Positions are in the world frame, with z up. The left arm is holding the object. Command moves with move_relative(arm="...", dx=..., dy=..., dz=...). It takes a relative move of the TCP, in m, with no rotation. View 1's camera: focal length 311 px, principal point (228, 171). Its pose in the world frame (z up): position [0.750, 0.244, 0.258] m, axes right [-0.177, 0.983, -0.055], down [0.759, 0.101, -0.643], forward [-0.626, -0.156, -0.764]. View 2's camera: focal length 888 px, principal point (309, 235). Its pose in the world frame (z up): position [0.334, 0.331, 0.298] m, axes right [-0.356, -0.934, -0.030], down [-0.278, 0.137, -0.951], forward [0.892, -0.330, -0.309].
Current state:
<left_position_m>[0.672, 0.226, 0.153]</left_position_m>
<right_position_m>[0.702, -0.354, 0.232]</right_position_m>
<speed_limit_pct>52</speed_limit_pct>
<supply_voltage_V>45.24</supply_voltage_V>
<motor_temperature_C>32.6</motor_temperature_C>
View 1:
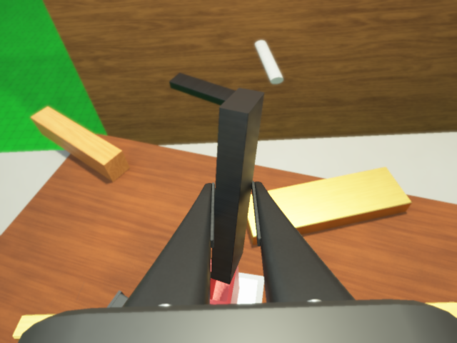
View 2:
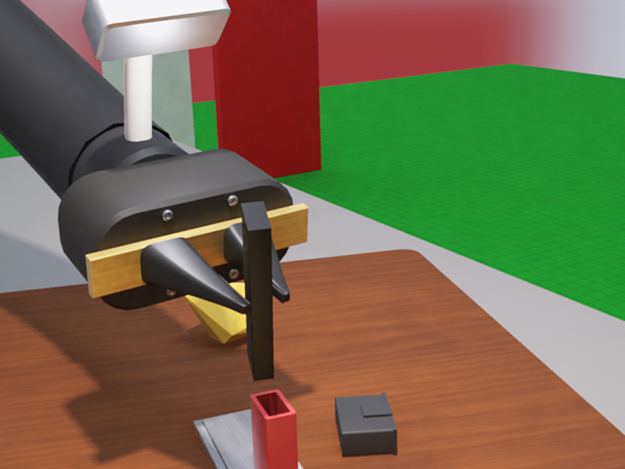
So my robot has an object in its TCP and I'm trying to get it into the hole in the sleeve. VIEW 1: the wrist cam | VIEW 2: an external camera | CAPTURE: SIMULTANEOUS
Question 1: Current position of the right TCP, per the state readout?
[0.702, -0.354, 0.232]

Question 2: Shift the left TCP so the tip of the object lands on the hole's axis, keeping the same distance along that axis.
move_relative(arm="left", dx=0.000, dy=-0.005, dz=0.000)
